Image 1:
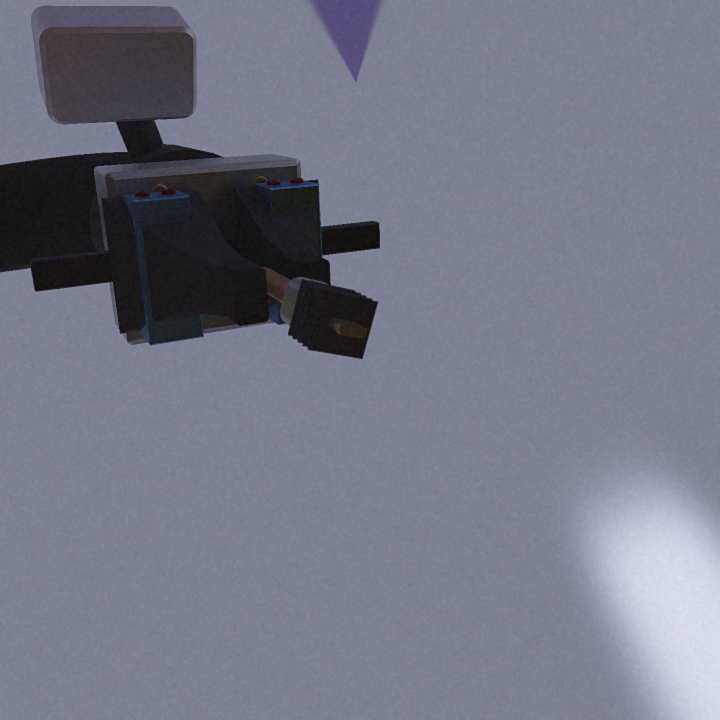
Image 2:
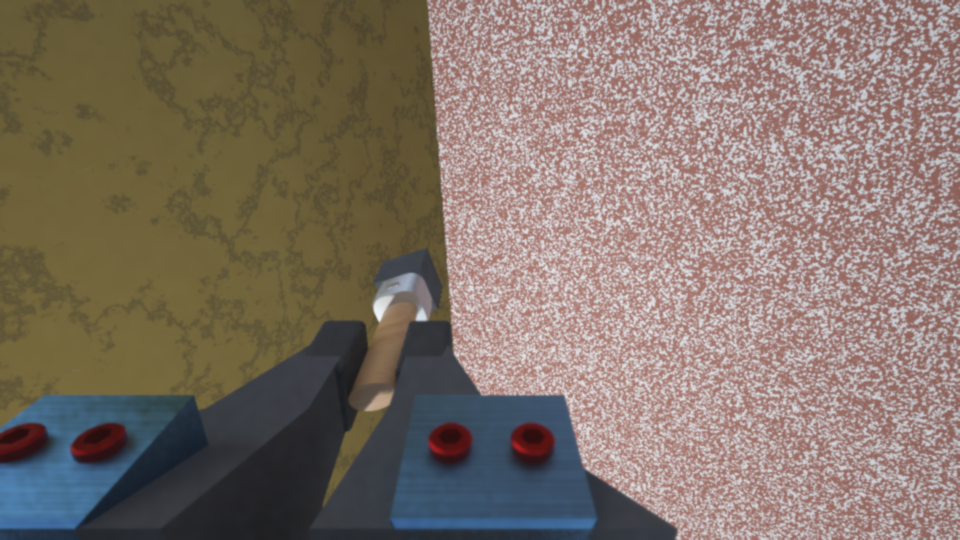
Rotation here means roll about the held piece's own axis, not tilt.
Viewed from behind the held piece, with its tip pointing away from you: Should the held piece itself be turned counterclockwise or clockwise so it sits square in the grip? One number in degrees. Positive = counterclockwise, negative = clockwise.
-19
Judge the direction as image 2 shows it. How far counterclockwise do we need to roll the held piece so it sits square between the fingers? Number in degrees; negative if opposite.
-19
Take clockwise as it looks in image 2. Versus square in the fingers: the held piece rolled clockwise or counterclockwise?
Counterclockwise
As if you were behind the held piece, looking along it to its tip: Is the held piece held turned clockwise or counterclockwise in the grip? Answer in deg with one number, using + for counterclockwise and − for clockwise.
19
